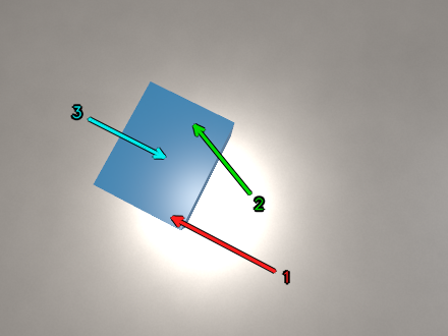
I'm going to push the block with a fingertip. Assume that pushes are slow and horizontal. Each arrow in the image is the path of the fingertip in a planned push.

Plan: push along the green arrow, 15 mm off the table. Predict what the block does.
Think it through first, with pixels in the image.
The push goes from (249, 193) to (195, 126).
In the image, it goes mostly up.
The center of mass is at (168, 158).
The push's line passes right of the center of mass.
Pushing up, right of the center of mass, turns it counterclockwise.
Answer: It slides, and turns counterclockwise by about 40° (seen from above).
